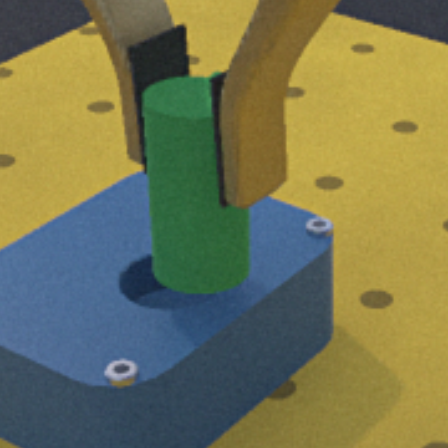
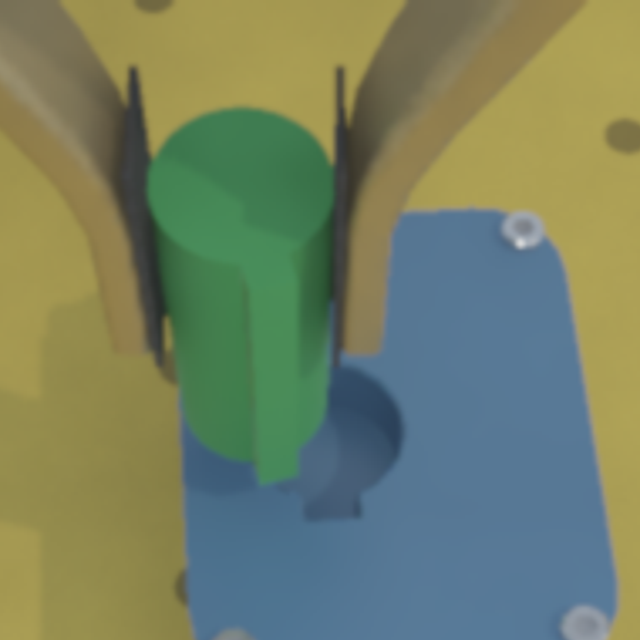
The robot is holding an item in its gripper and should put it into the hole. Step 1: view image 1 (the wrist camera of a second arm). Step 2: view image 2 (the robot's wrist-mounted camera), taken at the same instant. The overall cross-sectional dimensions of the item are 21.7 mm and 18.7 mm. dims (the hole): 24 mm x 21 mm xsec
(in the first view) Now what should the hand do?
Swing the item's top 2° towards the camera, pivoting on its tip. Roll it 11° clockwise, as seen from its top. Move the item 5.9 mm left and 6.8 mm away from the camera. Then slide it straight in.
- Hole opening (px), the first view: [172, 278]
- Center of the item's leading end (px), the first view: [202, 268]
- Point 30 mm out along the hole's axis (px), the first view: [160, 146]
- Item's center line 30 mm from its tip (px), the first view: [196, 128]
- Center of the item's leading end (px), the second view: [254, 397]
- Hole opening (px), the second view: [323, 428]
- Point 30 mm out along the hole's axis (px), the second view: [327, 264]
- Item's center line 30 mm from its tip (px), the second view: [244, 229]
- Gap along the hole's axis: 6.3 mm
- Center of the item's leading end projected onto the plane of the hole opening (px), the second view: [256, 426]
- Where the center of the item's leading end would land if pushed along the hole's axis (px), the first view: [204, 295]
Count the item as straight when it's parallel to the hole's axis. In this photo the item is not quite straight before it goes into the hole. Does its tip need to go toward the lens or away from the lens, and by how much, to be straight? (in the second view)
Toward the lens, 3°
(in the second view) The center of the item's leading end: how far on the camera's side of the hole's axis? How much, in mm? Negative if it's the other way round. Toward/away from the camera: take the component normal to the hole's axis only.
-0.5
